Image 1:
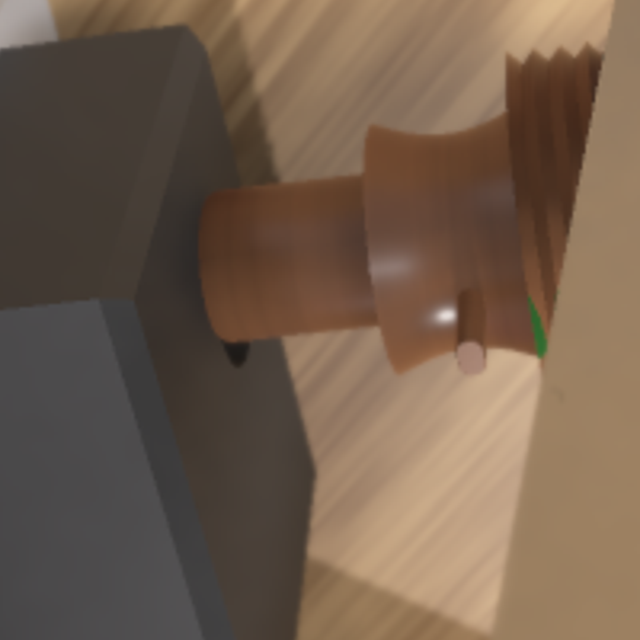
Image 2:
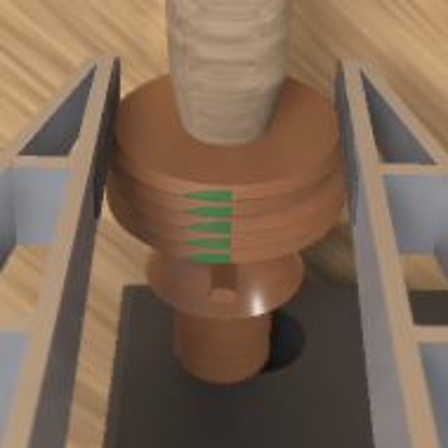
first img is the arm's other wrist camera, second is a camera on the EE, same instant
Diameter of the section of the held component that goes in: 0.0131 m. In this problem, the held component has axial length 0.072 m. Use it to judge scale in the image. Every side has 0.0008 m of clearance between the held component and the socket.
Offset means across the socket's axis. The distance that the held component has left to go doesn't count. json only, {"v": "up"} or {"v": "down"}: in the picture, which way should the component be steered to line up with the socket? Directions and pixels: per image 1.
{"v": "down"}

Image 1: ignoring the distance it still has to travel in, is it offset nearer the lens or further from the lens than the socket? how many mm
nearer the lens, 6 mm

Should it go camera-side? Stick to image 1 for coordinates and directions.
No.

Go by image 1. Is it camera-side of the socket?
Yes.
